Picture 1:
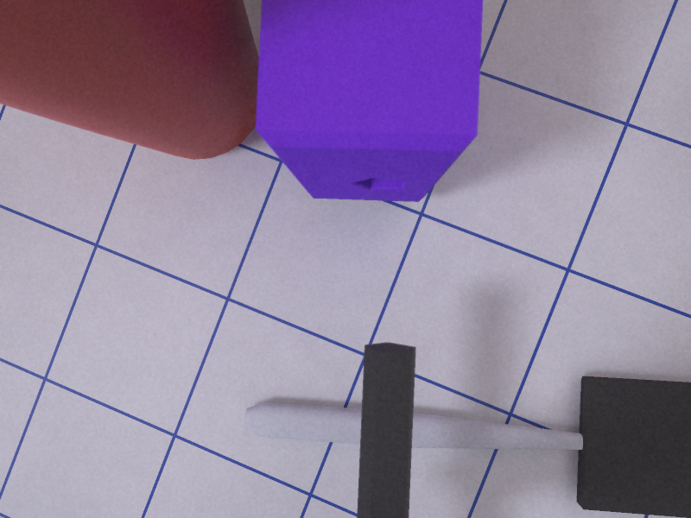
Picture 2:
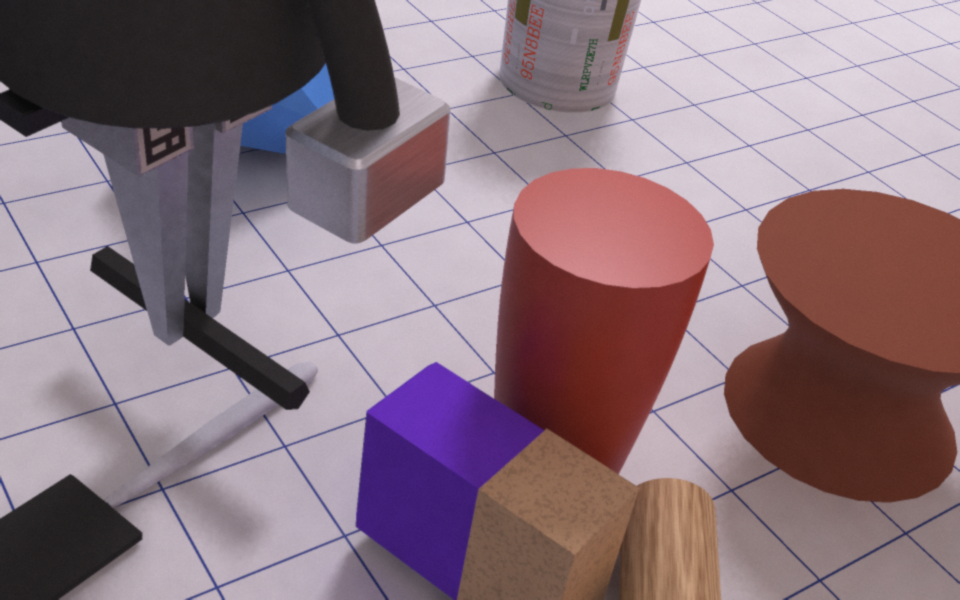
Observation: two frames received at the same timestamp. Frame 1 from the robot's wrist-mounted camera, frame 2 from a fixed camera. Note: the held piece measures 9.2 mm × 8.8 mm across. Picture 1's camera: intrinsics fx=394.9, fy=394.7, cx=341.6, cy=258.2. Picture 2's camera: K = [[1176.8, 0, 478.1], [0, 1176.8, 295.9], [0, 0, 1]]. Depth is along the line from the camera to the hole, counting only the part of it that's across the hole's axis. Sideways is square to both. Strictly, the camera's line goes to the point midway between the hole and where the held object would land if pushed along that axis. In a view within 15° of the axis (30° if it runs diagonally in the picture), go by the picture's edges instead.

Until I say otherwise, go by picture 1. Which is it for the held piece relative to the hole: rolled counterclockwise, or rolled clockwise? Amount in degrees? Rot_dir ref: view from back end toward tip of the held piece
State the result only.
Counterclockwise, 14°
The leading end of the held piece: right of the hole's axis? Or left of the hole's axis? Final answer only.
Right
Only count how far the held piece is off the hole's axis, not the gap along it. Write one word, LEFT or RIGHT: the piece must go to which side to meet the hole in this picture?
LEFT
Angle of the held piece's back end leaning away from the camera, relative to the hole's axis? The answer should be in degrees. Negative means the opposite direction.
0
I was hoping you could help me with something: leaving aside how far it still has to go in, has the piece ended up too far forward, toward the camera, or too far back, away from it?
forward
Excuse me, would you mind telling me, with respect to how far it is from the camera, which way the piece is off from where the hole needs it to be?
Too near the camera
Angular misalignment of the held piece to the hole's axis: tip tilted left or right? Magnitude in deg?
0°
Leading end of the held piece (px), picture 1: (391, 347)
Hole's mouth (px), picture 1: (380, 184)
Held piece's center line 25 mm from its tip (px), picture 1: (385, 491)
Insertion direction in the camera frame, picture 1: [0.04, -1.00, 0.01]
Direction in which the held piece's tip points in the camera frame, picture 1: [0.04, -1.00, 0.01]
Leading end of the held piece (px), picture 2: (298, 397)
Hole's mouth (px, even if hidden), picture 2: (383, 453)
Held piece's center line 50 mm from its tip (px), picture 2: (175, 311)
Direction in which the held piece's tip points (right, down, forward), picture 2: [0.78, 0.47, -0.41]
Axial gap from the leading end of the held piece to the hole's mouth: 29.0 mm
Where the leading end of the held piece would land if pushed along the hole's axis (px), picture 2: (376, 452)
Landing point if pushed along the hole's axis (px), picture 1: (398, 182)
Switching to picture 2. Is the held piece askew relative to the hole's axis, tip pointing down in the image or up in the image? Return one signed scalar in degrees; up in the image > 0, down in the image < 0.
0
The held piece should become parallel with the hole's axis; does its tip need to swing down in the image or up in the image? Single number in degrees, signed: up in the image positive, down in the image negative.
0
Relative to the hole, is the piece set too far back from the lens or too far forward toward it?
Too far forward toward the lens, 4.1 mm.
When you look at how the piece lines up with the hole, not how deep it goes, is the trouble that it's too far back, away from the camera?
No
